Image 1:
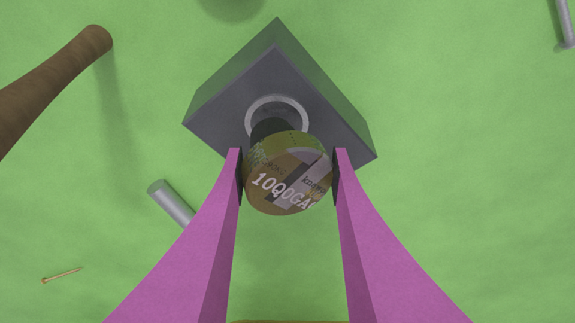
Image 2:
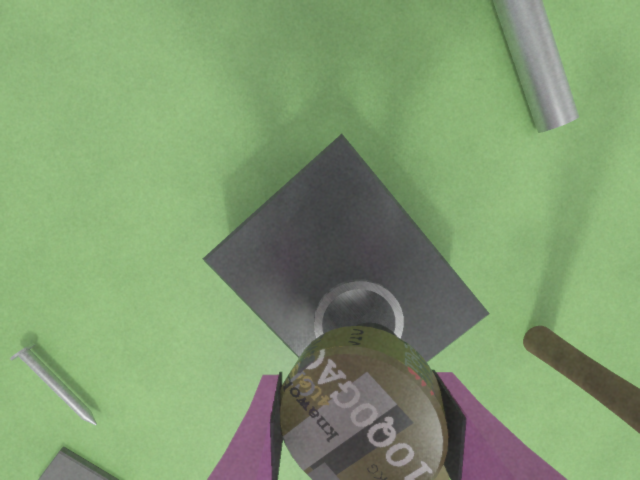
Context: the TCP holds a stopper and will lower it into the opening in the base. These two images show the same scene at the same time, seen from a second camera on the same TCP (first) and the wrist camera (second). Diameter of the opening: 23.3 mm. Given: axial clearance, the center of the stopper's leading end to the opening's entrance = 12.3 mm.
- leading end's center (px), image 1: (271, 135)
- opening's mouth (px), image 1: (276, 124)
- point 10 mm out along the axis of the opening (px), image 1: (276, 137)
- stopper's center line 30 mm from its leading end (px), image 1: (291, 185)
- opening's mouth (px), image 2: (358, 324)
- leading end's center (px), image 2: (371, 352)
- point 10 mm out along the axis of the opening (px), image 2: (363, 339)
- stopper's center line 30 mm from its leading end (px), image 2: (356, 429)
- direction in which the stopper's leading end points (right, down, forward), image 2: [0.25, -0.13, 0.96]
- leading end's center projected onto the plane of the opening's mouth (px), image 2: (364, 332)
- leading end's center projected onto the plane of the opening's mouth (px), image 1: (272, 119)
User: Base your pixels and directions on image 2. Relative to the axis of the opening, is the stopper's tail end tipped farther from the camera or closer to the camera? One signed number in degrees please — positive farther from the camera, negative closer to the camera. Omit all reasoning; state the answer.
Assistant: -7
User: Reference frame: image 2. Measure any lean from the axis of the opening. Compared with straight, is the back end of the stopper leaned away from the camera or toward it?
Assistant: Toward the camera
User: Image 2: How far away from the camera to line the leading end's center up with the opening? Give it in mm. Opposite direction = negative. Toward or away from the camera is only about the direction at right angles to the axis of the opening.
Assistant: -3
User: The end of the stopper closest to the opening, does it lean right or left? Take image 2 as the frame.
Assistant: It leans right.
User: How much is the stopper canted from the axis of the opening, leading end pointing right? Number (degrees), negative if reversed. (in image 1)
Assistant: -16
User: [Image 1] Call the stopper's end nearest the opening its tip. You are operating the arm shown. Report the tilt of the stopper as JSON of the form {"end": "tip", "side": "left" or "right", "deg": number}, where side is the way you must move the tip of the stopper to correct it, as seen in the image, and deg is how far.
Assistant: {"end": "tip", "side": "right", "deg": 16}
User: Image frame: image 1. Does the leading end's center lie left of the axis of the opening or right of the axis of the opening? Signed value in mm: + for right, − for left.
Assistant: -2
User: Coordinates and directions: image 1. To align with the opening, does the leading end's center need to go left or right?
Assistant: right
